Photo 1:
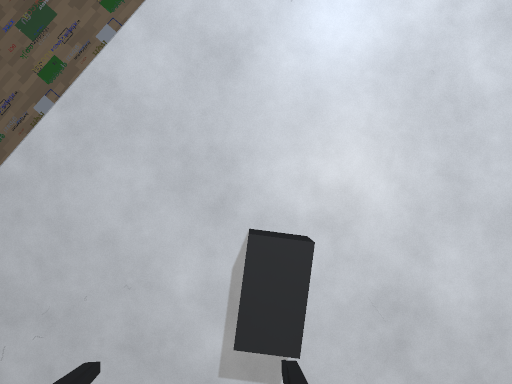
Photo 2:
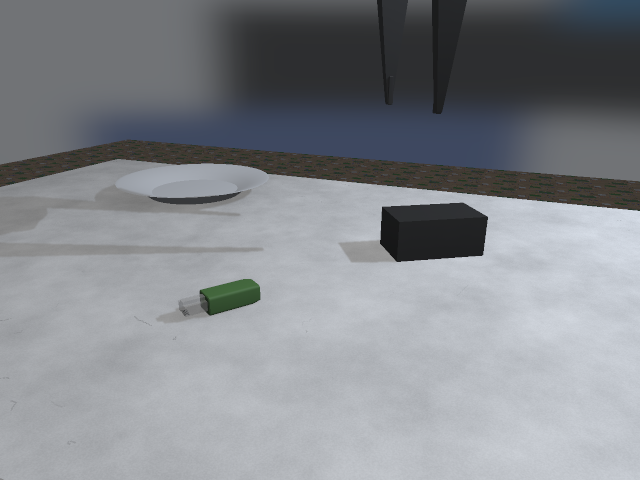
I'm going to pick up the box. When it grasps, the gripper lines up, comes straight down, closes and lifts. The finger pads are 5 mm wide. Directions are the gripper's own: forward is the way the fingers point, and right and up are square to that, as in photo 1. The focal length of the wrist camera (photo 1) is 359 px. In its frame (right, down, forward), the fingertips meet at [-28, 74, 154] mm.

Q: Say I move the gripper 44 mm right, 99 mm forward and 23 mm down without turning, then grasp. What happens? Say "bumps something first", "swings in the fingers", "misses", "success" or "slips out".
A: success

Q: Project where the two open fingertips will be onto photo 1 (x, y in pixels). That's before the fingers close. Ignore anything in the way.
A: [224, 331] and [333, 330]

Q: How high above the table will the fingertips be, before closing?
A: 17 mm

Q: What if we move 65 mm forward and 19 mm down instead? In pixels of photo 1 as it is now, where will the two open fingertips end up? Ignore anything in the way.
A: [147, 346] and [273, 344]

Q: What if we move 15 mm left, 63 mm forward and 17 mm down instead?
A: [121, 343] and [249, 342]

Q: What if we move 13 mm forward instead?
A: [113, 352] and [279, 351]

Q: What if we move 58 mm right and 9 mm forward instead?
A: [238, 355] and [407, 353]

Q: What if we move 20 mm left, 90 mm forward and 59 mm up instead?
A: [127, 215] and [241, 215]
